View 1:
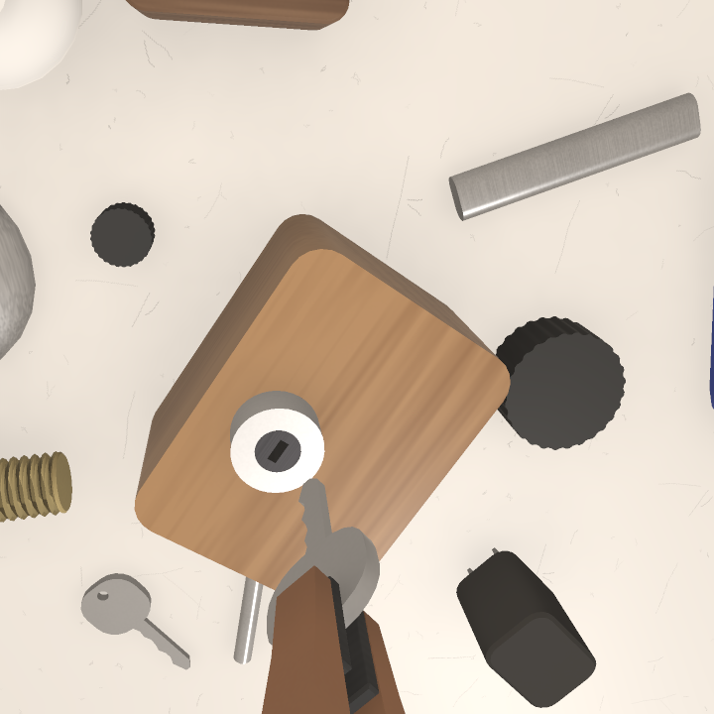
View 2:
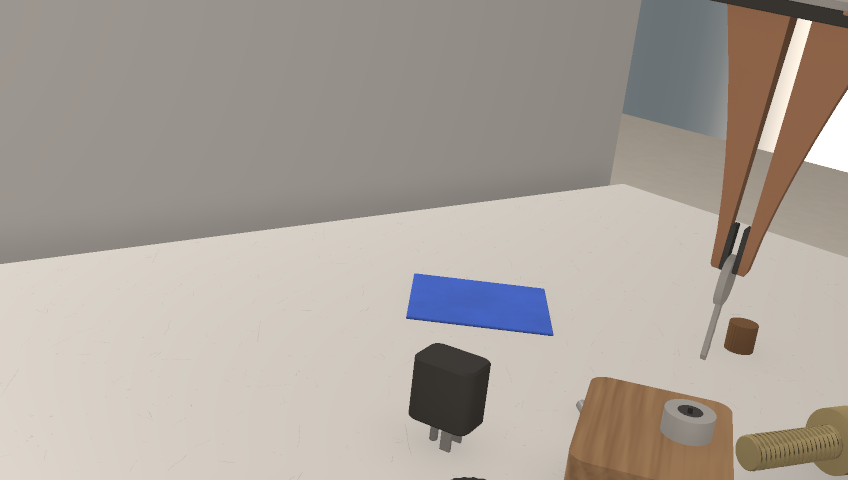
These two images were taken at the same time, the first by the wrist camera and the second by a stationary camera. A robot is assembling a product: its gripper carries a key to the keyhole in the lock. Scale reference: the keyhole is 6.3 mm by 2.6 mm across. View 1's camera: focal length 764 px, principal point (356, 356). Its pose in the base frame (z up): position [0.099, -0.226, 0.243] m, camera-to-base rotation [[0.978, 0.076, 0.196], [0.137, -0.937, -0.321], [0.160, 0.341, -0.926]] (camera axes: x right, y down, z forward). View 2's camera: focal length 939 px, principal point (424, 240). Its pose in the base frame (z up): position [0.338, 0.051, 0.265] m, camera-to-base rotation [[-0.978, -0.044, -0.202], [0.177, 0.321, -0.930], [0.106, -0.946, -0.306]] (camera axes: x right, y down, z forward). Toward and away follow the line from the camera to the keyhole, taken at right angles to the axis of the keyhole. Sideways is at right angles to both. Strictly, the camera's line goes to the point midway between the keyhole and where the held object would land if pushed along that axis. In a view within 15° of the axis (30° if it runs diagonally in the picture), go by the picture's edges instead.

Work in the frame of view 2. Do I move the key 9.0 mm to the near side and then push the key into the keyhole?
No. That move goes the wrong way. Swing the key's tail end 4° left, pivoting on its tip. Twist it 14° counterclockwise, as seen from its tail end. Shift the key 9.0 mm to the far side. Then push it straight in.
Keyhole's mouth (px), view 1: (278, 451)
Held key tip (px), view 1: (309, 484)
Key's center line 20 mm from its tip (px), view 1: (315, 531)
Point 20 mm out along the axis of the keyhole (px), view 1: (283, 490)
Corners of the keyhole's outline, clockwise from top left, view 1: (280, 439), (288, 444), (275, 463), (267, 458)
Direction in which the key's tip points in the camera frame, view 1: [-0.11, -0.30, 0.95]
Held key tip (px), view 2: (702, 358)
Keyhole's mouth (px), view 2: (690, 411)
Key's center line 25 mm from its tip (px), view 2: (717, 309)
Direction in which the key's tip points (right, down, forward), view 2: [-0.17, 0.93, 0.33]
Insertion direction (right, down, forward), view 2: [-0.11, 0.95, 0.31]
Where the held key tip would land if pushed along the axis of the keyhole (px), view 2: (689, 419)
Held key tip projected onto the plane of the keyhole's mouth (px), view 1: (297, 424)
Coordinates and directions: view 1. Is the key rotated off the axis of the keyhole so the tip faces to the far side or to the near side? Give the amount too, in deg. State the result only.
3° to the far side
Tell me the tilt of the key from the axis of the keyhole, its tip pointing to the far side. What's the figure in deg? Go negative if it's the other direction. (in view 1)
3
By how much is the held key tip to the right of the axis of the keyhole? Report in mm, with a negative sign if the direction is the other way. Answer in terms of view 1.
6.1
